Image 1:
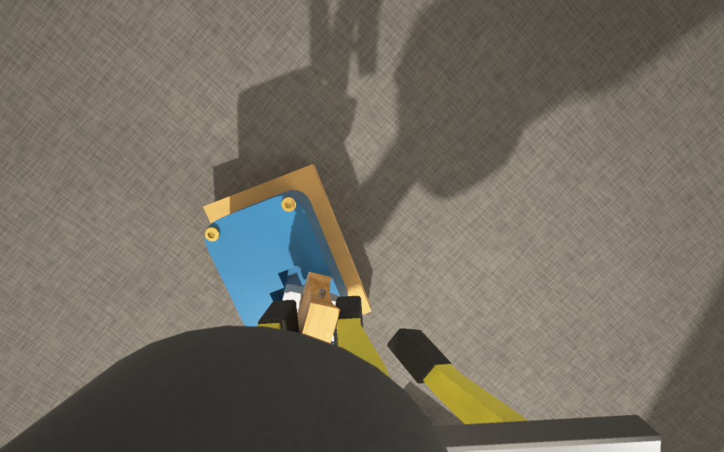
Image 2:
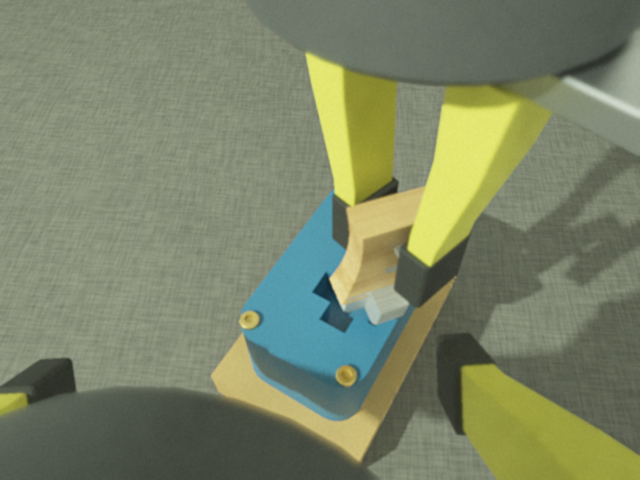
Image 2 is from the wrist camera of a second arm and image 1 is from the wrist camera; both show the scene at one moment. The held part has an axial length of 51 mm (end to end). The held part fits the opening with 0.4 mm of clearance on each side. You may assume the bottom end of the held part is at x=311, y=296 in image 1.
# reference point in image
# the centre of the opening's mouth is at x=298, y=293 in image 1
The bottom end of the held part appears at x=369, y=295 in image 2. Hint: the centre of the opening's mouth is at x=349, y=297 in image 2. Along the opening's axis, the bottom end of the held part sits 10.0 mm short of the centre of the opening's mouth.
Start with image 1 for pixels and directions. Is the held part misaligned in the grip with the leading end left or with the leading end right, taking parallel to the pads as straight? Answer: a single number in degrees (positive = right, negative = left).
-10
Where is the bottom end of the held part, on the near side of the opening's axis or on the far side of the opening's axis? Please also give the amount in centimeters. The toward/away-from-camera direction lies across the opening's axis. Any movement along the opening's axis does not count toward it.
0.39 cm to the near side
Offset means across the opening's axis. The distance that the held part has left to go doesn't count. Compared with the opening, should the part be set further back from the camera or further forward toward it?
Further back
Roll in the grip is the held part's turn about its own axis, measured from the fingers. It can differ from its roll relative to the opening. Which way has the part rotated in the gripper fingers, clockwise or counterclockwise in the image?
Clockwise
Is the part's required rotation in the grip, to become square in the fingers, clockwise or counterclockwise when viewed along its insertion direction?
Counterclockwise
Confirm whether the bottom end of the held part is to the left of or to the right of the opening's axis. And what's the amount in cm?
0.64 cm right
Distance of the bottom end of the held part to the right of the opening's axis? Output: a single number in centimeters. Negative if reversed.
0.64
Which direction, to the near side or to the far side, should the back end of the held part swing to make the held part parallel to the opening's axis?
Far side
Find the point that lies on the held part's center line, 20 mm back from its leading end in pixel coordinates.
x=312, y=311
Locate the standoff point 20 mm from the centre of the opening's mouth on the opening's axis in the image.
x=293, y=309
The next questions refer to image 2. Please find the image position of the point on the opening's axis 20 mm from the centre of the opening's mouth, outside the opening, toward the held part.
x=352, y=269
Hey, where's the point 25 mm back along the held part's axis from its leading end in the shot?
x=384, y=259
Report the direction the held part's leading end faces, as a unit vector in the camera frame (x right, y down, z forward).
[-0.09, 0.53, 0.85]
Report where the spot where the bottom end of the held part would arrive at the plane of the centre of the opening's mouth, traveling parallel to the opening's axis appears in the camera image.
x=367, y=308
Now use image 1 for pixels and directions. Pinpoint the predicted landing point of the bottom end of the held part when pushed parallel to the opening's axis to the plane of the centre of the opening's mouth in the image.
x=312, y=288
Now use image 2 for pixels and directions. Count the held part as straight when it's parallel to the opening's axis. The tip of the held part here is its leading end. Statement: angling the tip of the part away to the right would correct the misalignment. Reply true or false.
true
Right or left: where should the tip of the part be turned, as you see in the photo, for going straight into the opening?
right
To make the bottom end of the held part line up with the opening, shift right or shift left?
Left
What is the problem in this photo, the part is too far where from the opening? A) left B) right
B
